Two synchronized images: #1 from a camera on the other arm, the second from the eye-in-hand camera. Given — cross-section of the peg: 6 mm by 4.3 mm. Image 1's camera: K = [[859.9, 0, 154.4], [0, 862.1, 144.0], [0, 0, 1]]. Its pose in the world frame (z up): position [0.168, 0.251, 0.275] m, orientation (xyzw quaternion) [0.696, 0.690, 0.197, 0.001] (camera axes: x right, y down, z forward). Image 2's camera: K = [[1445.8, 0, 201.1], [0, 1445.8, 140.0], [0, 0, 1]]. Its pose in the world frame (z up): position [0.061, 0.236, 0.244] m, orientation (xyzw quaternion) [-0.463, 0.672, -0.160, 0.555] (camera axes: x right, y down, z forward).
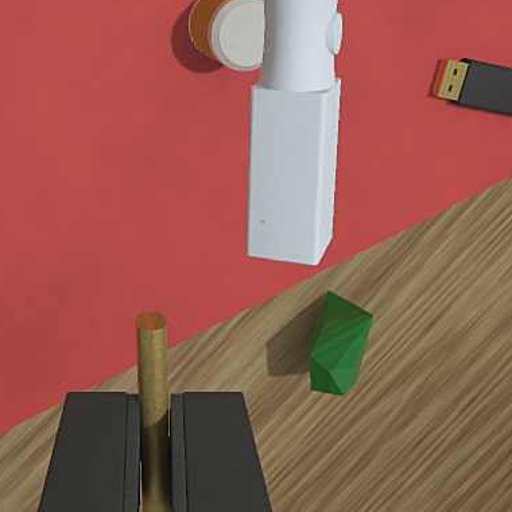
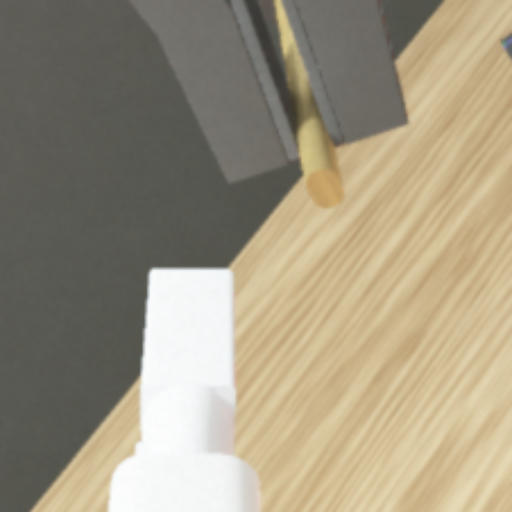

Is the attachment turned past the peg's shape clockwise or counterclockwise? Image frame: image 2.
clockwise

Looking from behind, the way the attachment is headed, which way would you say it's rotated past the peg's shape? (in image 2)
Clockwise.

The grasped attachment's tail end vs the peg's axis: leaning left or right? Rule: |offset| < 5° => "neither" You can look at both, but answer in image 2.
neither

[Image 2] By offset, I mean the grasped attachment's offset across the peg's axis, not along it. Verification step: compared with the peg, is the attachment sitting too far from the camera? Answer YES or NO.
YES
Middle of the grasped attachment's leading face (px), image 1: [289, 246]
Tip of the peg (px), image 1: [150, 320]
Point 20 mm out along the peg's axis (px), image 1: [146, 188]
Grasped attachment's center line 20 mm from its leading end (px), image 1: [295, 114]
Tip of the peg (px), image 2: [325, 188]
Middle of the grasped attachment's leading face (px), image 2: [192, 308]
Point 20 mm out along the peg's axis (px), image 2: [340, 269]
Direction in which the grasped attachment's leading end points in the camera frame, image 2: [0.01, -0.45, 0.89]
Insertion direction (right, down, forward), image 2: [-0.01, -0.44, 0.90]
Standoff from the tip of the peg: 0.85 cm
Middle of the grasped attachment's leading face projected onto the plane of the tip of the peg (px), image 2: [191, 273]
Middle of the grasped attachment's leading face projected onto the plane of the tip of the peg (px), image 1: [289, 300]
